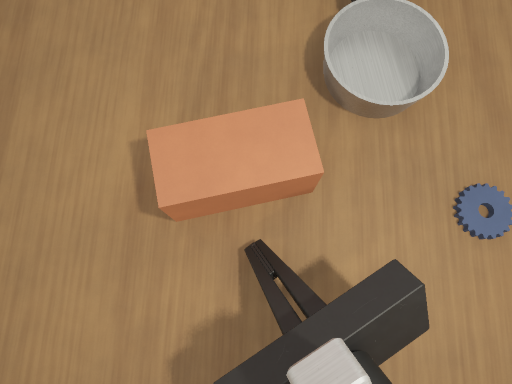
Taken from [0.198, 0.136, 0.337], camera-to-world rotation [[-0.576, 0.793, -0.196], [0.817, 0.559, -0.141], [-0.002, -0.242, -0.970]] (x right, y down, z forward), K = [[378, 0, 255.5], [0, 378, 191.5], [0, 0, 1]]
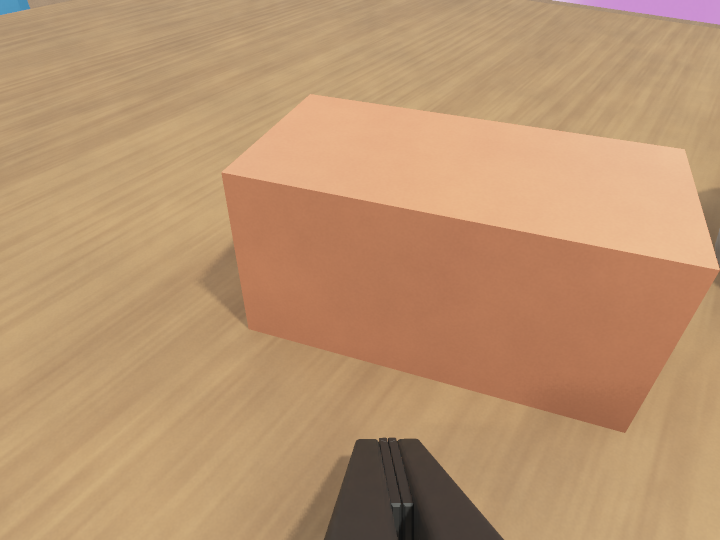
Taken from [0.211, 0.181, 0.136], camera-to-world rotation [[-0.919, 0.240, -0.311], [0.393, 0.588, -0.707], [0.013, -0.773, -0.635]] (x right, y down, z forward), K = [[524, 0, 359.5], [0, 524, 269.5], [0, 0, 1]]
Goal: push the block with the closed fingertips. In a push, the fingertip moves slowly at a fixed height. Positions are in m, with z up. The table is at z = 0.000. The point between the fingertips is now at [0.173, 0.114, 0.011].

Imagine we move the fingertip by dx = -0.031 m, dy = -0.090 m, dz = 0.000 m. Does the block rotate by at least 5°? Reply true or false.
true

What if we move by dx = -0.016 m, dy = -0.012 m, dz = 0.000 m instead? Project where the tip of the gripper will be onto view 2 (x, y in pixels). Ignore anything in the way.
[418, 400]

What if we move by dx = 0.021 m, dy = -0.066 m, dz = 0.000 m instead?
[249, 313]

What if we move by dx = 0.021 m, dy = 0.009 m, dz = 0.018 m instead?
[321, 475]

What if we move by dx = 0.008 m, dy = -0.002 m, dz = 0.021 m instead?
[358, 409]

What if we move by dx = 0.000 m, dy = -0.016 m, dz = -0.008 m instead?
[362, 423]
